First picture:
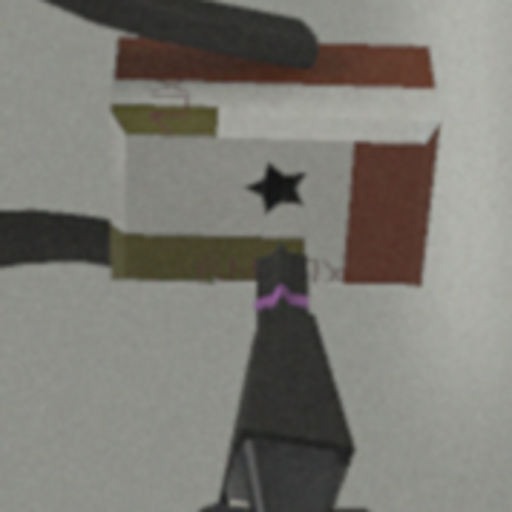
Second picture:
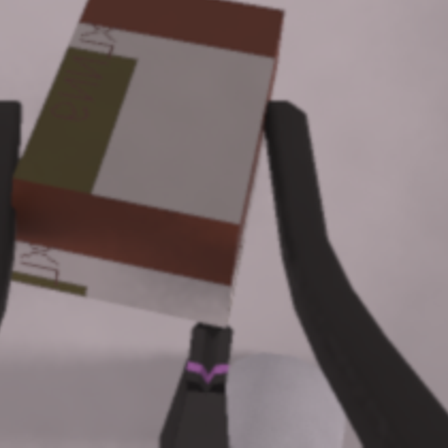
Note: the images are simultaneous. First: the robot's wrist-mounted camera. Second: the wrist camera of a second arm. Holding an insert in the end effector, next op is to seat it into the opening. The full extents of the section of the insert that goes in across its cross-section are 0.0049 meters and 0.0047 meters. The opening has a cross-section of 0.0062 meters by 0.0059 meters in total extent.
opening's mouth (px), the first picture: (277, 188)
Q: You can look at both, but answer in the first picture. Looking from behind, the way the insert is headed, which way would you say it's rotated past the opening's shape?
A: Clockwise.
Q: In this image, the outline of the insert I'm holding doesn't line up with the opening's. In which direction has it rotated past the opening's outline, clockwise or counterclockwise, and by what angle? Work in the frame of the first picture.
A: Clockwise, 11.0°.
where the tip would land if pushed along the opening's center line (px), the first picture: (278, 148)
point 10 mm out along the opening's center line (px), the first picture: (279, 249)
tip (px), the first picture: (282, 262)
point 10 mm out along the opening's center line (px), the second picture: (174, 262)
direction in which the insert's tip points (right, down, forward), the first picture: [-0.02, -0.58, 0.81]
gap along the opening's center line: 18.5 mm
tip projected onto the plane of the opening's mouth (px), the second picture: (226, 209)
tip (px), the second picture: (212, 322)
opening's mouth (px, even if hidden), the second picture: (180, 199)
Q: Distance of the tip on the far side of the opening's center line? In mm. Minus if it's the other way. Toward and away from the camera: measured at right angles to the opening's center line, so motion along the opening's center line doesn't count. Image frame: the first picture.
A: -5.2
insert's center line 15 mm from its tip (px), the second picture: (202, 406)
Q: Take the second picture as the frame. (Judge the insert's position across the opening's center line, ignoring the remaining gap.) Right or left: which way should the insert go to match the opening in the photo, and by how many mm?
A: Left, 5.1 mm
